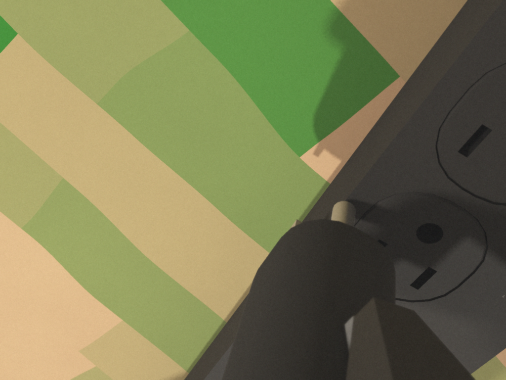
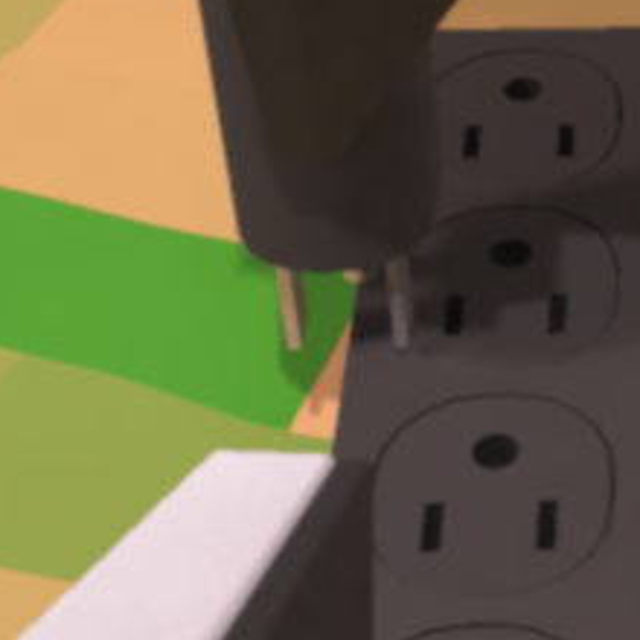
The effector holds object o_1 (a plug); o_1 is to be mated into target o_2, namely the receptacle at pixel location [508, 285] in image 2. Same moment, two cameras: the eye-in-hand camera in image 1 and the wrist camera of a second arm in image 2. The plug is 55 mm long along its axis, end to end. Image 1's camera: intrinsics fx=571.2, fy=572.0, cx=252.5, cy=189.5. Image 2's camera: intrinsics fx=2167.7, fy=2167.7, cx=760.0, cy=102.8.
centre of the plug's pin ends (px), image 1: [329, 227]
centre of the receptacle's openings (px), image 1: [412, 250]
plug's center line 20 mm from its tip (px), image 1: [319, 289]
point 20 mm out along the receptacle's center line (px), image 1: [412, 318]
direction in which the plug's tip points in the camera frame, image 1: [0.21, -0.52, 0.83]
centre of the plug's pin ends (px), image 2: [356, 304]
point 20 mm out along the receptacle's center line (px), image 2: [497, 163]
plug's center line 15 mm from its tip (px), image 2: [344, 209]
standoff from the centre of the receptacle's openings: 1 mm
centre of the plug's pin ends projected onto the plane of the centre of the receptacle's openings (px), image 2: [358, 312]
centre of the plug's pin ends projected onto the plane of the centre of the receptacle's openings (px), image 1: [330, 223]

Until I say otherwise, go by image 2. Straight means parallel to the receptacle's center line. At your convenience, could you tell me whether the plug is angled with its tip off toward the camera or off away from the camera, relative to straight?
Toward

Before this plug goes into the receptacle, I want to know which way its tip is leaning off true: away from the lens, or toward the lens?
Toward the lens

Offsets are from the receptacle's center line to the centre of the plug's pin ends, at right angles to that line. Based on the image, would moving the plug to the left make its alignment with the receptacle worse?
Yes

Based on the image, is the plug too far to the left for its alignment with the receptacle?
Yes

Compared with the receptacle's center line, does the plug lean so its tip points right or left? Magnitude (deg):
0°

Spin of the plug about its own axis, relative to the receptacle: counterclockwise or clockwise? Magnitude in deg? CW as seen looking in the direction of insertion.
0°

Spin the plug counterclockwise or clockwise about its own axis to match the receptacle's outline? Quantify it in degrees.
0°

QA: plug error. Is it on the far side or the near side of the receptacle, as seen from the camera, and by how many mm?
Near side, 1 mm

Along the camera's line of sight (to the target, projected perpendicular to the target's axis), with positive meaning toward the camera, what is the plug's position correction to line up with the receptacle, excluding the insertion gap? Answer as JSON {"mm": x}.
{"mm": -1}
